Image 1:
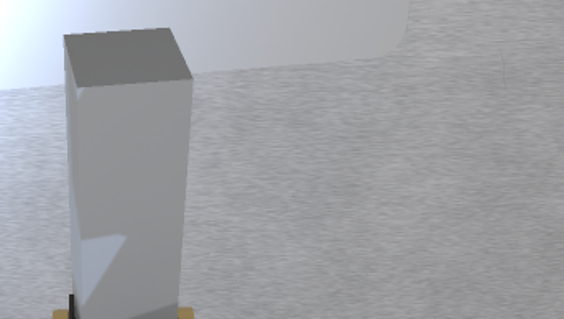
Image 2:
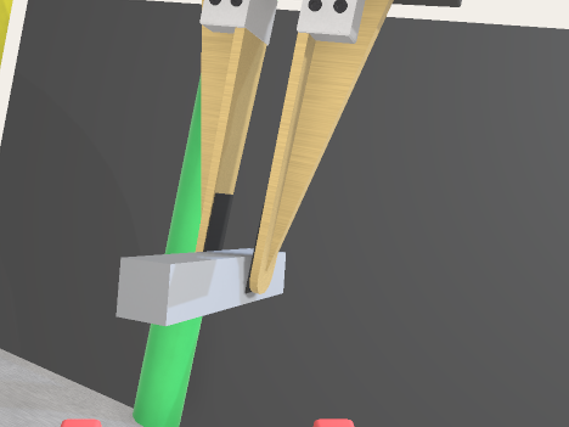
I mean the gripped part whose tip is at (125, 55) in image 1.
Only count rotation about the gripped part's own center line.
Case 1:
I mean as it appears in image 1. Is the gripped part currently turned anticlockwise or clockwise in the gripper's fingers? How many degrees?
9° anticlockwise

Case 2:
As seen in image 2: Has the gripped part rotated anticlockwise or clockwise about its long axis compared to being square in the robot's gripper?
Anticlockwise

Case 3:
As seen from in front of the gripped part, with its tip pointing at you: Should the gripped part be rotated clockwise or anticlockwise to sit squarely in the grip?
Clockwise

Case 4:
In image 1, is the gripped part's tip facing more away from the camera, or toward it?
Toward

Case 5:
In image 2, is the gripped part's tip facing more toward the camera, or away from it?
Toward
